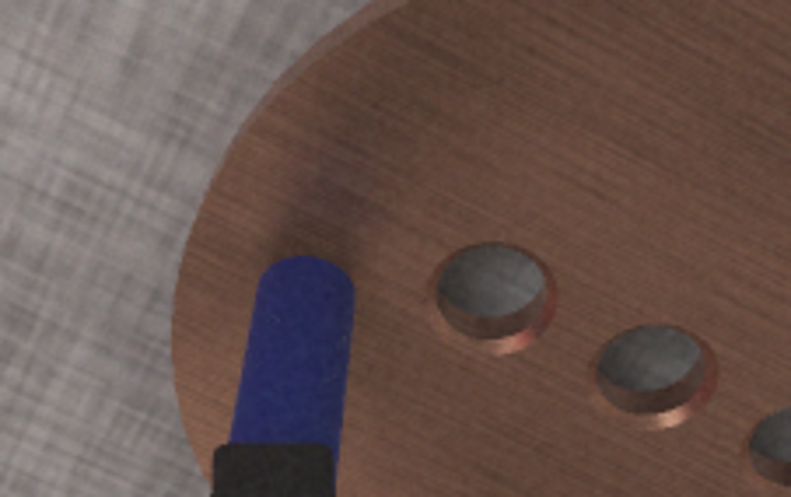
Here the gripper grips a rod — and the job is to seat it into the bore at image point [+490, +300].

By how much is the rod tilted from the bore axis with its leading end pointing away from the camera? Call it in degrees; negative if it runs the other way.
-8.2

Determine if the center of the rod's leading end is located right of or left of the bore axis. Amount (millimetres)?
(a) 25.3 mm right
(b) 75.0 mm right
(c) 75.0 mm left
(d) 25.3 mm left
d

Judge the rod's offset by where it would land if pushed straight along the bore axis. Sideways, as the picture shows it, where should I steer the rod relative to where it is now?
Further right

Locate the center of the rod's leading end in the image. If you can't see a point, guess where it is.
(306, 295)

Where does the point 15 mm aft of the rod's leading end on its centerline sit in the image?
(295, 370)

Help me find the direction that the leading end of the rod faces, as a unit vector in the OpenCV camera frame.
[0.11, -0.73, 0.68]

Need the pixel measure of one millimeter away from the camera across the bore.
6.2

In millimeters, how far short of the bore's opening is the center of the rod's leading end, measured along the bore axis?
4.5 mm

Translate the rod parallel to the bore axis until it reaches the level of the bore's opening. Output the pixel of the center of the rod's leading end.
(309, 278)
